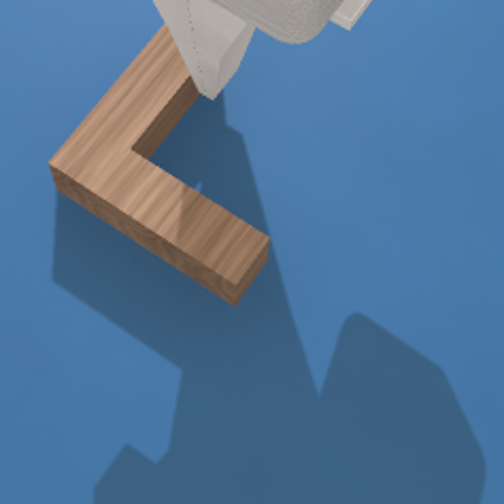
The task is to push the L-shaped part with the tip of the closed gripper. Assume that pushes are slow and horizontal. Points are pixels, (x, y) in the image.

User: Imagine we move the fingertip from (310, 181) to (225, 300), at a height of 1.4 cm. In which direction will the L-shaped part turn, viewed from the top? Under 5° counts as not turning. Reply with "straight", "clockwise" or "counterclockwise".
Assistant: clockwise
